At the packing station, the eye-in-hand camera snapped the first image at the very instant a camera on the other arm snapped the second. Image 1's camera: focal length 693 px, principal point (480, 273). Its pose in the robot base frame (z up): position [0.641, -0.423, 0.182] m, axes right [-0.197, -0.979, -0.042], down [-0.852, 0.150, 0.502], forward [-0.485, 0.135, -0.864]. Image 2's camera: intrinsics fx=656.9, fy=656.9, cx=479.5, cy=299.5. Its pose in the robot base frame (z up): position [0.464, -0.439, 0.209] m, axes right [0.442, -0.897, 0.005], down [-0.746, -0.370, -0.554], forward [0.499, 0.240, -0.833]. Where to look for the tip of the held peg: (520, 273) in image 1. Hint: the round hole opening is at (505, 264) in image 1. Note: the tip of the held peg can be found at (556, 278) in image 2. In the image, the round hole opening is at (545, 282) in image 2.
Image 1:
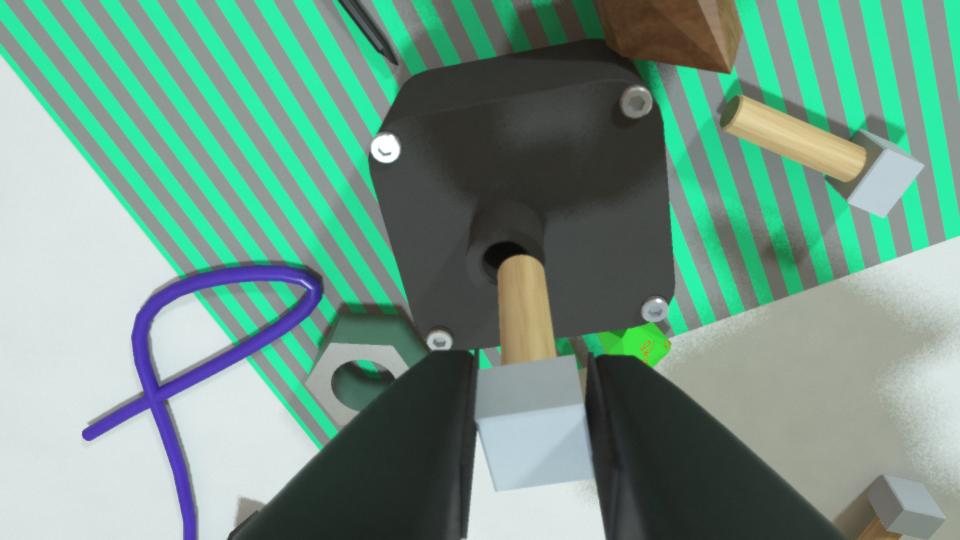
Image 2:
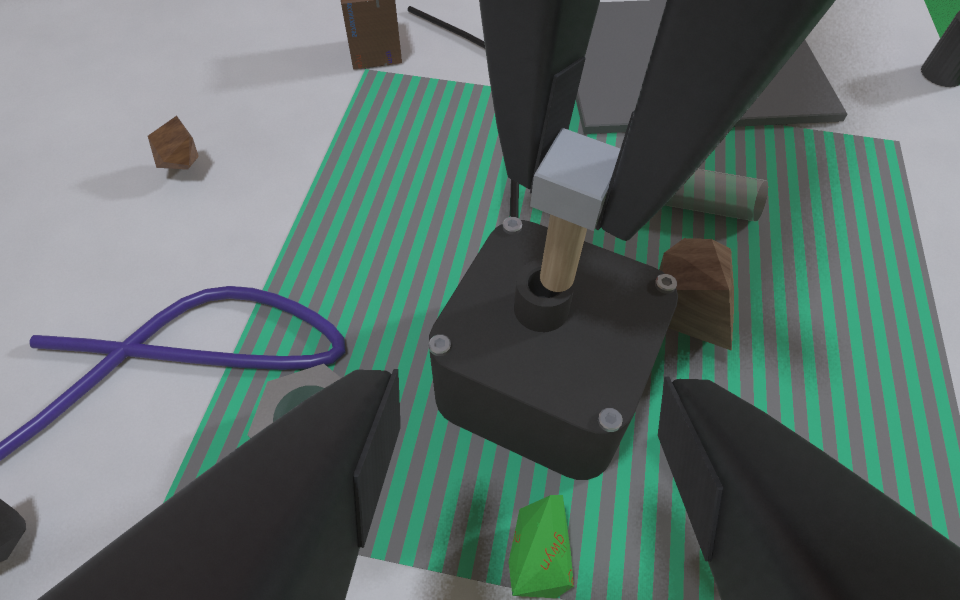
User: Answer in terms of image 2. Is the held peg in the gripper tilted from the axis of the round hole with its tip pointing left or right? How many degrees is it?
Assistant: 1 deg left
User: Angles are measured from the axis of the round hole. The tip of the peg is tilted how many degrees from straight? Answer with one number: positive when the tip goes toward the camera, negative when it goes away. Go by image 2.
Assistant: -4°
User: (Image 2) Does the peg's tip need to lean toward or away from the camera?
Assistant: It needs to lean toward the camera.
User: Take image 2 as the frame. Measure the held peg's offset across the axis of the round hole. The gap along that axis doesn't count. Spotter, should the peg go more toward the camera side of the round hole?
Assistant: No
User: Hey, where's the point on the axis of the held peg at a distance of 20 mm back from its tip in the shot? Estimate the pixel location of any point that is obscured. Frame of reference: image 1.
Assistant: (526, 333)
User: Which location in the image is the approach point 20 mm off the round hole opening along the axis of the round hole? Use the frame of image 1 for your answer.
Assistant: (504, 316)
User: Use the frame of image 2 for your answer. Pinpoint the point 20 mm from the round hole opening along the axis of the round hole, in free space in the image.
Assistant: (552, 238)
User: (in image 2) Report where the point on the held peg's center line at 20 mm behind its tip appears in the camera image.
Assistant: (565, 237)
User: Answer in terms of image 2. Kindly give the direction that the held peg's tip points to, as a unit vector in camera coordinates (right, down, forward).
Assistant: [-0.01, 0.50, 0.87]
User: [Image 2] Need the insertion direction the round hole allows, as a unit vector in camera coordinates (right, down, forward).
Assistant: [-0.01, 0.55, 0.83]
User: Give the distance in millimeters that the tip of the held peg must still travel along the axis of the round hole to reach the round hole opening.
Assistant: 4 mm
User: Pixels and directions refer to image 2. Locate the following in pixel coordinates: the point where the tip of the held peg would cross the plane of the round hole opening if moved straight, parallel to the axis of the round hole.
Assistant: (555, 287)
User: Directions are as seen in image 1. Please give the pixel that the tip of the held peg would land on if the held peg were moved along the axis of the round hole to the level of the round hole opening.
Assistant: (520, 263)
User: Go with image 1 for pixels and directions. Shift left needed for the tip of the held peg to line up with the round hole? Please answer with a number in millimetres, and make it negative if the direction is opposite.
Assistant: 3
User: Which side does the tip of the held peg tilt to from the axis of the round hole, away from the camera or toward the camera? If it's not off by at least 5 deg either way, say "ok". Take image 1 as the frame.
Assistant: ok
